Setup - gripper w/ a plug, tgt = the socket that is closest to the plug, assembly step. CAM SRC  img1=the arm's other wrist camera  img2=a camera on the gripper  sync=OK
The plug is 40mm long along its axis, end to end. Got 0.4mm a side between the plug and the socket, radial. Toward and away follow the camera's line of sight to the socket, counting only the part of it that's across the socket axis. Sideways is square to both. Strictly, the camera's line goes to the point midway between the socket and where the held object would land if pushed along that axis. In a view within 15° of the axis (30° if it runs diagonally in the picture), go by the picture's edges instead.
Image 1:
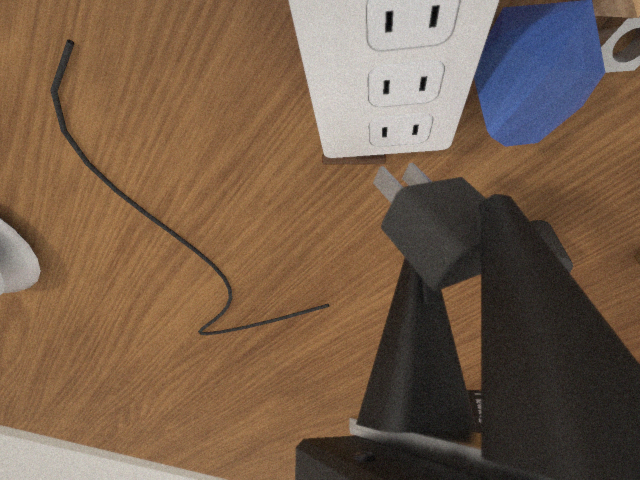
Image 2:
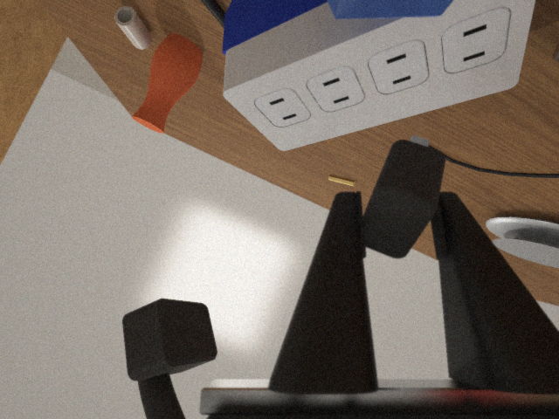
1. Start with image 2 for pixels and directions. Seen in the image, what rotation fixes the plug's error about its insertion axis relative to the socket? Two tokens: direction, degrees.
anticlockwise 28
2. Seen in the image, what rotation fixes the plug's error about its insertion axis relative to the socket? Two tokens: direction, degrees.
anticlockwise 28
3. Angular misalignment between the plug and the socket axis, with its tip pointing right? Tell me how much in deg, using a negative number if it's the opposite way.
13
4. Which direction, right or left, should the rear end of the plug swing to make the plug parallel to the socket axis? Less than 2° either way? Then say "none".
right
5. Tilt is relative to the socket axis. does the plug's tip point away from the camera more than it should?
yes
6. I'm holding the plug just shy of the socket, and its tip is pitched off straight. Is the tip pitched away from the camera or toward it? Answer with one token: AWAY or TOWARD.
AWAY
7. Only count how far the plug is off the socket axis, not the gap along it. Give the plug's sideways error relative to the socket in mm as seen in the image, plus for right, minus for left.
+0.7 mm
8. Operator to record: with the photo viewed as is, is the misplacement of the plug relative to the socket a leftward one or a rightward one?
Rightward
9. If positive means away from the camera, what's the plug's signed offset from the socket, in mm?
+6.2 mm
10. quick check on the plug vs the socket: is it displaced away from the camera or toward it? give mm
away from the camera, 6.2 mm
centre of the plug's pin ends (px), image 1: (392, 172)
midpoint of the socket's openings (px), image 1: (404, 85)
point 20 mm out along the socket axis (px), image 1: (408, 133)
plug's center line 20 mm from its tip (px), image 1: (431, 212)
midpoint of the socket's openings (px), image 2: (399, 69)
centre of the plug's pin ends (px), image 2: (413, 152)
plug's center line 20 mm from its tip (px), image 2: (403, 185)
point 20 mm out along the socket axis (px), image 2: (405, 112)
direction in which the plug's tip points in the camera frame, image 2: [0.42, -0.67, 0.61]
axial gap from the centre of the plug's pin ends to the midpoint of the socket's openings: 34.1 mm
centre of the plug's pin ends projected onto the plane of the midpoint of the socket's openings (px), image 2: (402, 79)
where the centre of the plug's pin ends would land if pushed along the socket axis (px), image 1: (386, 87)
